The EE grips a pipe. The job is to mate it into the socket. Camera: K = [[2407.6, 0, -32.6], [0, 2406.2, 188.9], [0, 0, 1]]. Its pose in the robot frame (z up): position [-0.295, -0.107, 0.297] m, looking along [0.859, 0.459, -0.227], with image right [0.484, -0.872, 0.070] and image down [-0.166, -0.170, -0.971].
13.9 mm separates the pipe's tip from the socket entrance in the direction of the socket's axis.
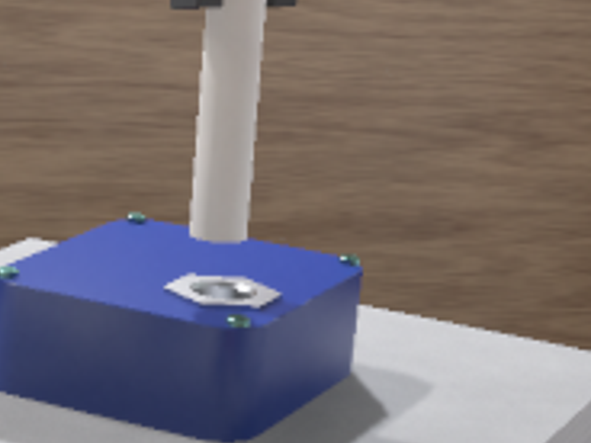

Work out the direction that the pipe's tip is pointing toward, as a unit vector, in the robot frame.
[-0.02, -0.03, -1.00]
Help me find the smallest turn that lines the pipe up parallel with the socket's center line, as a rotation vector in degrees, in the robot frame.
[1, -1, 0]
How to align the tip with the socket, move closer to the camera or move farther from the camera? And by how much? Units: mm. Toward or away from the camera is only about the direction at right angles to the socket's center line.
Can't tell exactly from this view: somewhere between 6.0 mm closer and 8.0 mm farther. I'd look again from closer, or from another side.
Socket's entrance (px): (223, 290)
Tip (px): (217, 236)
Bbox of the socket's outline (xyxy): [193, 282, 253, 298]
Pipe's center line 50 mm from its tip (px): (233, 37)
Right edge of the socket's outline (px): (253, 293)
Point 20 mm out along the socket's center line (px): (230, 213)
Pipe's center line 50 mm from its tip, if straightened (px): (237, 38)
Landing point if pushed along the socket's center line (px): (212, 289)
